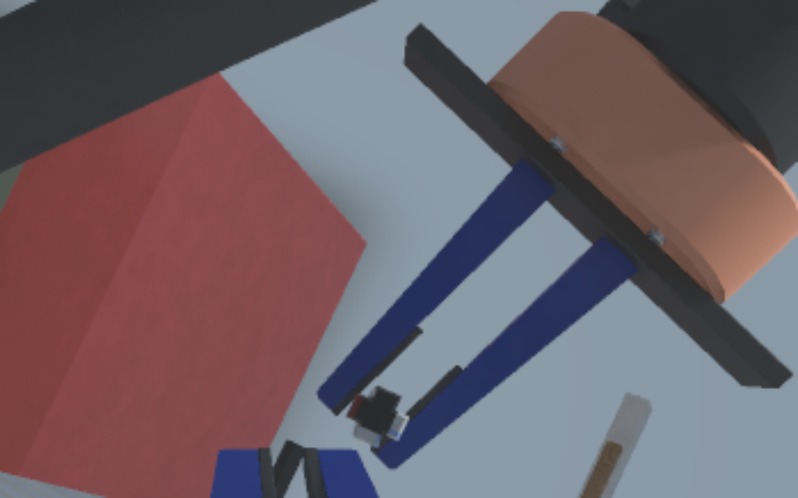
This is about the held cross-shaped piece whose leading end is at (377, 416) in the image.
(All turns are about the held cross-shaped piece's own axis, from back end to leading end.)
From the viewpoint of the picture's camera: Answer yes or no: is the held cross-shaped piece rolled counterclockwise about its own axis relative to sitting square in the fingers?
yes

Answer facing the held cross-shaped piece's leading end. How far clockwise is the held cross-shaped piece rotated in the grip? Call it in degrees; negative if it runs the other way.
-20

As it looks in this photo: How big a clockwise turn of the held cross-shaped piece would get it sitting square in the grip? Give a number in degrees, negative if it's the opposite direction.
20

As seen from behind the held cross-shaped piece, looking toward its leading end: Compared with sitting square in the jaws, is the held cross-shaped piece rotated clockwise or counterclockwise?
clockwise

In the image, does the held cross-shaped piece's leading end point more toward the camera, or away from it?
toward
